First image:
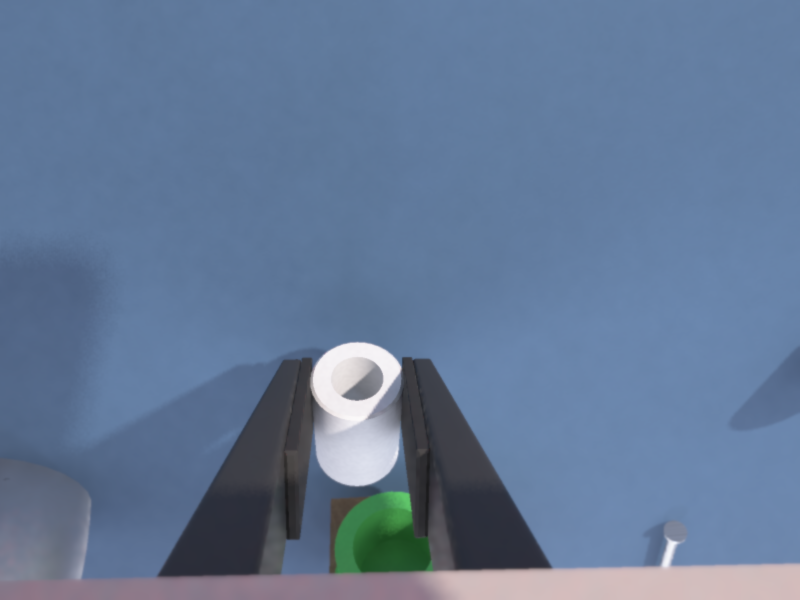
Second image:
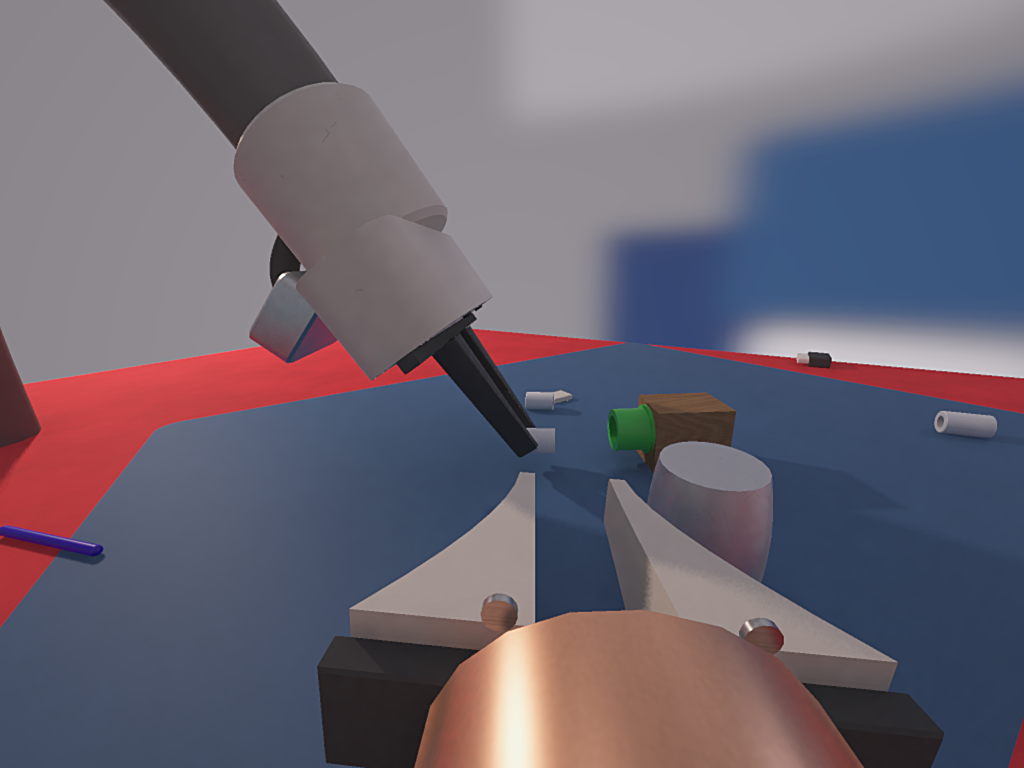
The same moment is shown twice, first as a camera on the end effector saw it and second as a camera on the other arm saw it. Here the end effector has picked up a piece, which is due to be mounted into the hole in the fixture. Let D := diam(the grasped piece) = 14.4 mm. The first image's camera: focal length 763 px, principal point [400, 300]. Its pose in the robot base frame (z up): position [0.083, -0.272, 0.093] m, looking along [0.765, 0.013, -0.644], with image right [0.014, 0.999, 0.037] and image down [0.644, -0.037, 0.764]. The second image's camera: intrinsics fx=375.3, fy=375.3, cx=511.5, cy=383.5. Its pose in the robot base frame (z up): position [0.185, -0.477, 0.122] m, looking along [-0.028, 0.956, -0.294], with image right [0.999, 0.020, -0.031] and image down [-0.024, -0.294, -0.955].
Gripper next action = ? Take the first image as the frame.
Swing the piece's tail end 5° left, pivoting on its leading end. Move the piece 4 mm right and 4 mm closer to the camera. Then push it straight in.
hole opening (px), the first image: [393, 545]
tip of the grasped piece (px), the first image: [357, 447]
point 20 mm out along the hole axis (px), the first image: [387, 503]
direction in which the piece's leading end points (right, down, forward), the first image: [-0.04, 0.64, 0.77]
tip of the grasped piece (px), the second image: [554, 441]
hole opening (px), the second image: [612, 429]
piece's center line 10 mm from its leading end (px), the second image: [537, 440]
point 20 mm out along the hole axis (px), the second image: [578, 430]
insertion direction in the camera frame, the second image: [1.00, -0.03, 0.00]
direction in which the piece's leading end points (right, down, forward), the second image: [1.00, 0.00, -0.08]
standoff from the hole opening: 35 mm
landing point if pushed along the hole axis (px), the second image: [614, 439]
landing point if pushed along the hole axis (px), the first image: [371, 529]
